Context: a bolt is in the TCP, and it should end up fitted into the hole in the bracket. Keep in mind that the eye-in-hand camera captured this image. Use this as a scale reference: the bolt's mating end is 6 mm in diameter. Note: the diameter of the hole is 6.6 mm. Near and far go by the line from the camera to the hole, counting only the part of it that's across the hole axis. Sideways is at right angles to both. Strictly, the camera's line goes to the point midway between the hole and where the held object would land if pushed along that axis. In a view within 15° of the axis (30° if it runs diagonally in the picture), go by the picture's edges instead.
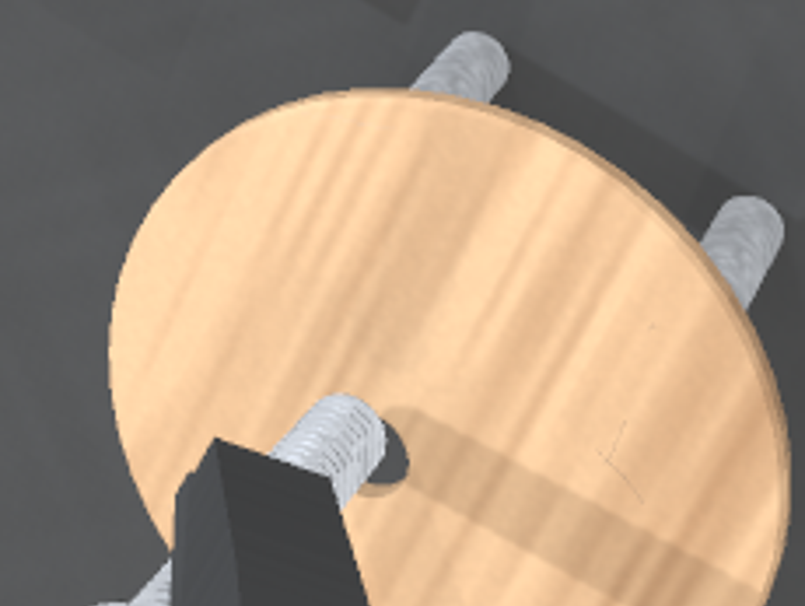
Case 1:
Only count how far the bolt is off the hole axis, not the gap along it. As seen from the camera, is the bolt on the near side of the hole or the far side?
near
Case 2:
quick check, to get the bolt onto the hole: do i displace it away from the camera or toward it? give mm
away from the camera, 3 mm
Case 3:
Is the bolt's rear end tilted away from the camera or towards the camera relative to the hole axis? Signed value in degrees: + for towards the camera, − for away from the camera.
9
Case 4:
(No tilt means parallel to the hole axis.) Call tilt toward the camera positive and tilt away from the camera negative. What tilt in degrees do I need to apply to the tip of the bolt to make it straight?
+9°
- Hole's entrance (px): [363, 454]
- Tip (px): [345, 434]
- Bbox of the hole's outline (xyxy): [319, 410, 408, 497]
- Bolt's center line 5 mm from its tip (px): [322, 461]
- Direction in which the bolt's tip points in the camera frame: [0.34, -0.11, 0.93]
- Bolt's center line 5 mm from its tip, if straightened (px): [318, 471]
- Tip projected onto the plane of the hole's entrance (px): [361, 413]
